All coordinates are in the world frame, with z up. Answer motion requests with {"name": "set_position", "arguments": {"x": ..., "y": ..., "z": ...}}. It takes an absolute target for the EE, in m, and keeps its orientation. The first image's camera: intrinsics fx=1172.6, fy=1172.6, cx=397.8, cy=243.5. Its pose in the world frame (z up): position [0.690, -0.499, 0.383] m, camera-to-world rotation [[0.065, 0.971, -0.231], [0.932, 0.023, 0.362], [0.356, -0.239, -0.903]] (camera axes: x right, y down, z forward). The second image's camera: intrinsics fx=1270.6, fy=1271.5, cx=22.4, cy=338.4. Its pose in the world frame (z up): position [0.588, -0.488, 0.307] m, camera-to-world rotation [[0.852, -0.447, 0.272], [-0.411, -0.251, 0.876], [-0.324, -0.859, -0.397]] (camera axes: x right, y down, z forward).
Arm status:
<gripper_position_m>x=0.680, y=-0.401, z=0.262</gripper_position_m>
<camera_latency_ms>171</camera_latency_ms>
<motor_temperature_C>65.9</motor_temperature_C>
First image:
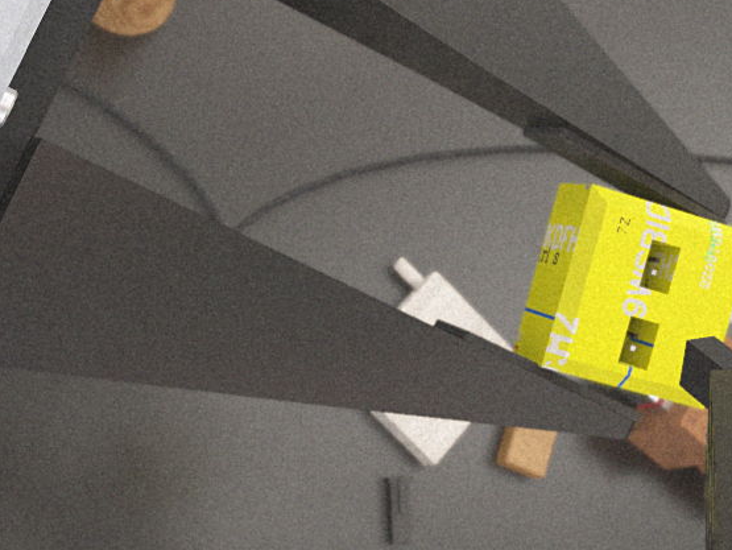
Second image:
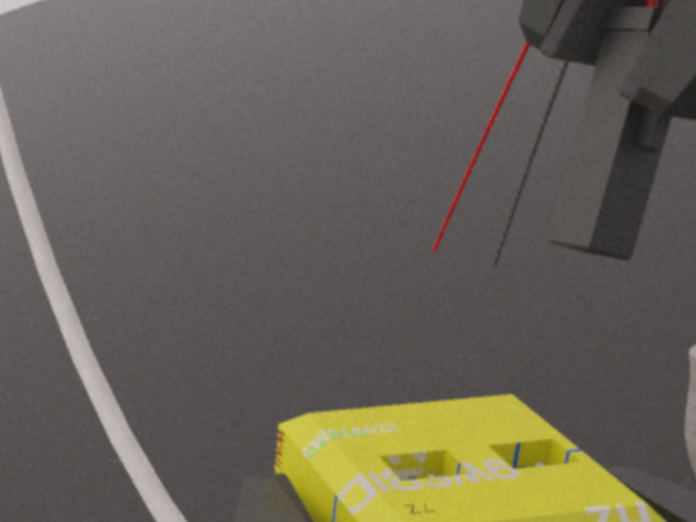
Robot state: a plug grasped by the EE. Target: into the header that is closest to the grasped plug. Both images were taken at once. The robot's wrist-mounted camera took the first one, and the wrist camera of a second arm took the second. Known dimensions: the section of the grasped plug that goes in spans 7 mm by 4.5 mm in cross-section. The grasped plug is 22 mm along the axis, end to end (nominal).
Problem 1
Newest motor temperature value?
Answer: 65.9 C
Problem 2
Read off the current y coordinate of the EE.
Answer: -0.401
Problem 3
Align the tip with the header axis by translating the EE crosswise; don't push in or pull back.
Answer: {"name": "set_position", "arguments": {"x": 0.681, "y": -0.398, "z": 0.262}}
